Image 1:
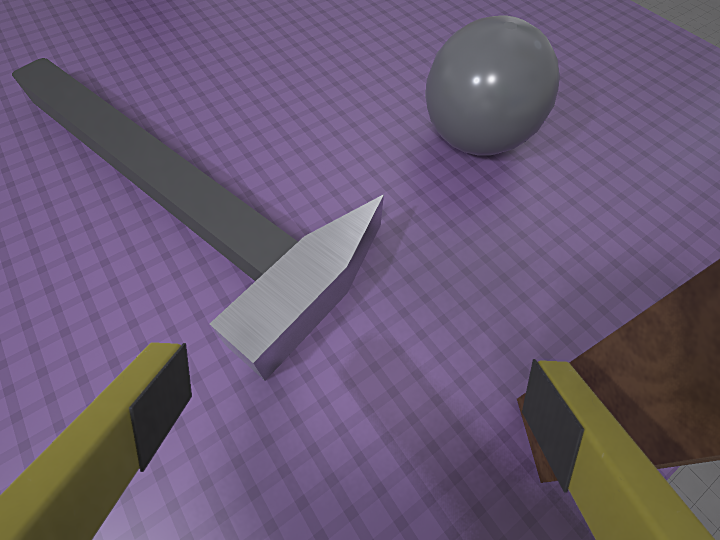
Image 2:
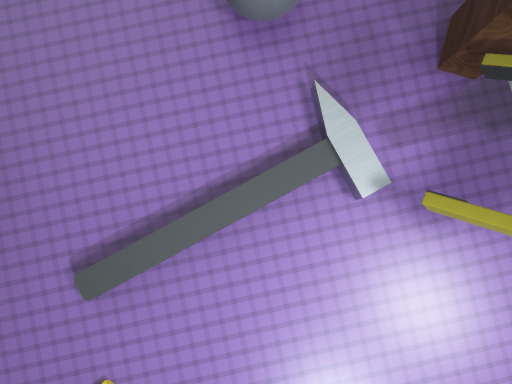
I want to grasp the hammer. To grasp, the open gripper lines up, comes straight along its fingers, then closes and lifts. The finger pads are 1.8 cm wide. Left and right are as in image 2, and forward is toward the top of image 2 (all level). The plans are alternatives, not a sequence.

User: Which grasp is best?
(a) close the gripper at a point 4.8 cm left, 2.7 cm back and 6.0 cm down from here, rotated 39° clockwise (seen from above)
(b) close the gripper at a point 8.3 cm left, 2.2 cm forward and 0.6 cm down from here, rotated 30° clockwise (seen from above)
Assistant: (a)

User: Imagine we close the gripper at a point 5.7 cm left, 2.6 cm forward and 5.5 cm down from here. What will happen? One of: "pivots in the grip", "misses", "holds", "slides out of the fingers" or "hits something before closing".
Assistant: hits something before closing

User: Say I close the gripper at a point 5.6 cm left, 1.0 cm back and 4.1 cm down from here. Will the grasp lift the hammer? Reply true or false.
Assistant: false

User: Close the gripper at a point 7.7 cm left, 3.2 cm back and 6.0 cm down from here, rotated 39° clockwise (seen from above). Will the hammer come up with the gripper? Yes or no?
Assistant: Yes
